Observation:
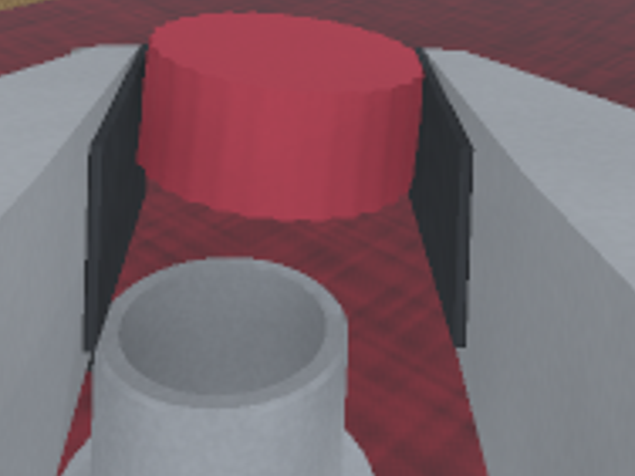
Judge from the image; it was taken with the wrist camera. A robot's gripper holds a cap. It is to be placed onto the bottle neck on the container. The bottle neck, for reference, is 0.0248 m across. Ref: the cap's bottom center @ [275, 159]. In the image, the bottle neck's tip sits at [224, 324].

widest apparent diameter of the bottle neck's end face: 243 px
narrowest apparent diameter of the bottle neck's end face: 150 px
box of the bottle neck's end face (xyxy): [100, 258, 343, 408]
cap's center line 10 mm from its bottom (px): [287, 66]
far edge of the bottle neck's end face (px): [229, 257]
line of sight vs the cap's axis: 69 degrees
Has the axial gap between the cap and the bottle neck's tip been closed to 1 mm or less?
no
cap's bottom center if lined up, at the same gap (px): [229, 198]
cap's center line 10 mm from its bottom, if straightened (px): [280, 68]
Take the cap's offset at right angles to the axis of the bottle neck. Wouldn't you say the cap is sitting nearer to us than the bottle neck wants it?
No
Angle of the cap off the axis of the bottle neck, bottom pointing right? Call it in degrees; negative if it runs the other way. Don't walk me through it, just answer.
-4
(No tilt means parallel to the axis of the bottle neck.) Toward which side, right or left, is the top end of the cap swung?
right
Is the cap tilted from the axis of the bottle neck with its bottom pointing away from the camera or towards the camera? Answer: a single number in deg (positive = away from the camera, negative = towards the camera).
-4
